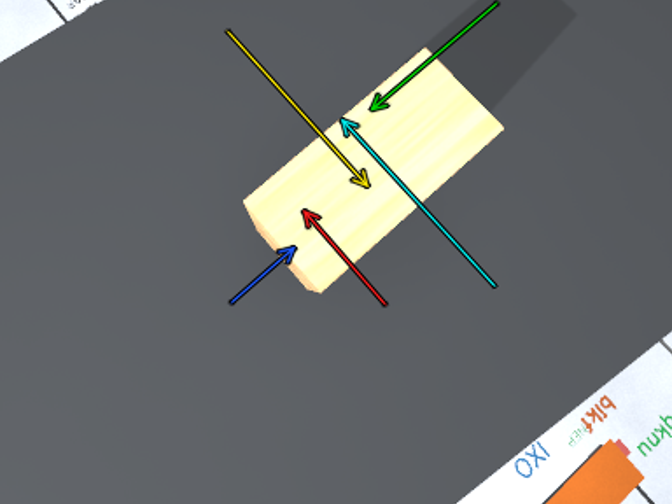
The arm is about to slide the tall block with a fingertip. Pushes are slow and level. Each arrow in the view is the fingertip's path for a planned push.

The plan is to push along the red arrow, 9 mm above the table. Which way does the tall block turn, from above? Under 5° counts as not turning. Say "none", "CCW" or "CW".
CW
